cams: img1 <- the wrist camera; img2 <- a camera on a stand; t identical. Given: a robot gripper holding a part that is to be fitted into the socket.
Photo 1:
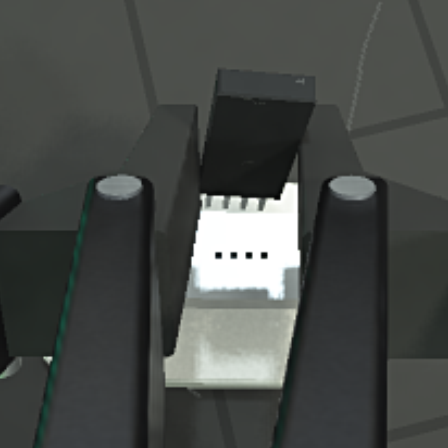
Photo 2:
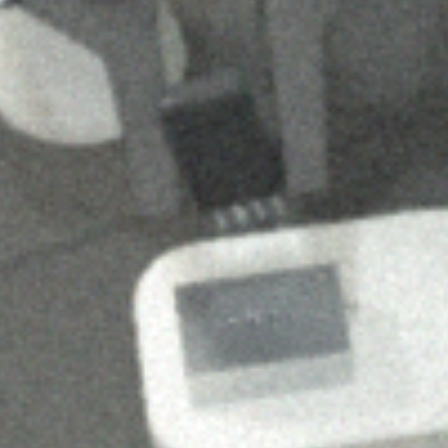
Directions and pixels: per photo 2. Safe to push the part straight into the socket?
No. Tilt the part's rear end 9° to the right and 7° further from the camera, pivoting on its tip. Move the part 1 mm further from the camera. Then push it straight in.
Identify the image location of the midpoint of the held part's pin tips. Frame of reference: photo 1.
(234, 206)
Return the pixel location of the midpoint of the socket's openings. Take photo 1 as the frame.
(241, 255)
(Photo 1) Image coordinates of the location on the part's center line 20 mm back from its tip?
(252, 139)
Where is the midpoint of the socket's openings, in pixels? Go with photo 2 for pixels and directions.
(261, 318)
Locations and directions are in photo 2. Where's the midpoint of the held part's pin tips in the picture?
(252, 218)
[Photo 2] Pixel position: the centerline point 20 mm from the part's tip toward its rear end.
(219, 140)
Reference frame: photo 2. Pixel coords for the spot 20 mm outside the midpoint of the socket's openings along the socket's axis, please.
(252, 227)
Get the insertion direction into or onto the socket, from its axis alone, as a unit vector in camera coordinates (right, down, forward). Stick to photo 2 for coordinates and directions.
[0.01, 0.72, 0.70]
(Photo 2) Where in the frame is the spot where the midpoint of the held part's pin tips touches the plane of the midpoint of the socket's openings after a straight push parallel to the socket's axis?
(262, 323)
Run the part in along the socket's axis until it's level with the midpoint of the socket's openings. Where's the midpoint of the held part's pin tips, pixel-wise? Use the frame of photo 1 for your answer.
(241, 250)
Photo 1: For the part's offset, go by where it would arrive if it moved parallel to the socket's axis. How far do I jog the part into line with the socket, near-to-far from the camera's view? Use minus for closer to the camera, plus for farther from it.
-1 mm
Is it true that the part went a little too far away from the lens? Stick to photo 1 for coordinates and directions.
Yes
